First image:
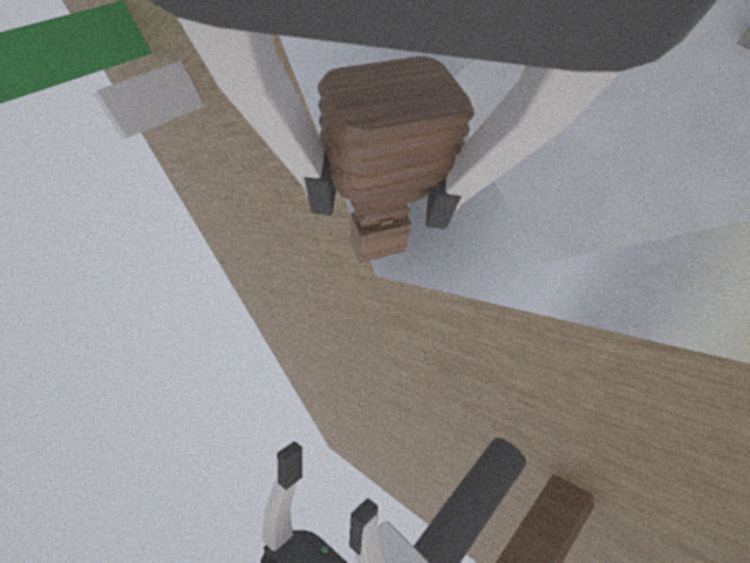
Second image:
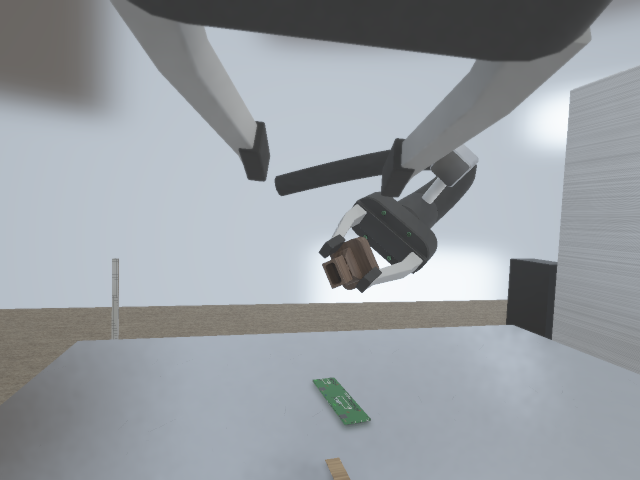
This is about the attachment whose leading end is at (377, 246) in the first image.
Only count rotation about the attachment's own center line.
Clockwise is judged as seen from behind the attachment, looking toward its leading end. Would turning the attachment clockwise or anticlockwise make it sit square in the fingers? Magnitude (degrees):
26° clockwise
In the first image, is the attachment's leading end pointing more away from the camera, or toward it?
Away
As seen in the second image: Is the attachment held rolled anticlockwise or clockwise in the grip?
Clockwise
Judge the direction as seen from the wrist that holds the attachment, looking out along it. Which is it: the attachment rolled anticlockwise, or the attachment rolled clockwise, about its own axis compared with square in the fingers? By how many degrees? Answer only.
26° anticlockwise
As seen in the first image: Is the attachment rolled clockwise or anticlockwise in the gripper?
Anticlockwise
